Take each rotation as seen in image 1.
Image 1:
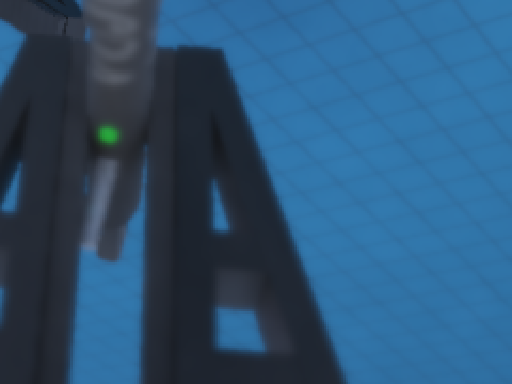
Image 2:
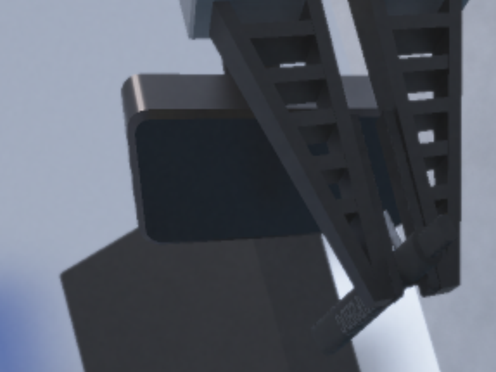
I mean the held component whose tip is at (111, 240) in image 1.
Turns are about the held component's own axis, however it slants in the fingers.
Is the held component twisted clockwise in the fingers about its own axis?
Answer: Yes

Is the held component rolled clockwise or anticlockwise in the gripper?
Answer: Clockwise
